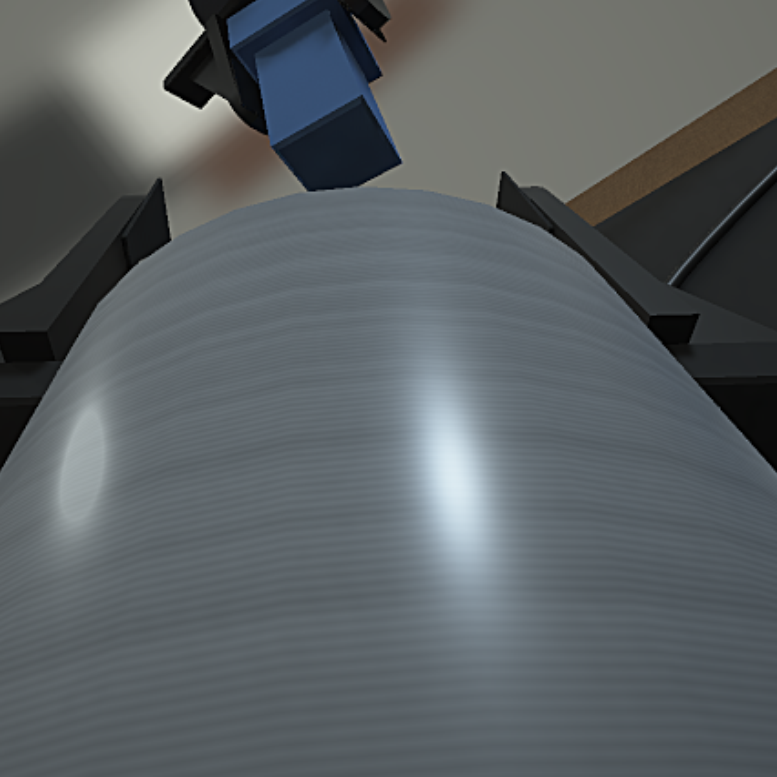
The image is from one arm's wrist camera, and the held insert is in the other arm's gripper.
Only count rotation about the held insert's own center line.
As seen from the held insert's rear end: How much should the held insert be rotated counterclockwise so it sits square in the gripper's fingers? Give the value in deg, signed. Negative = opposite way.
-17

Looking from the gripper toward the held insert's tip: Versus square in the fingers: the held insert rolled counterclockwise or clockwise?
Counterclockwise
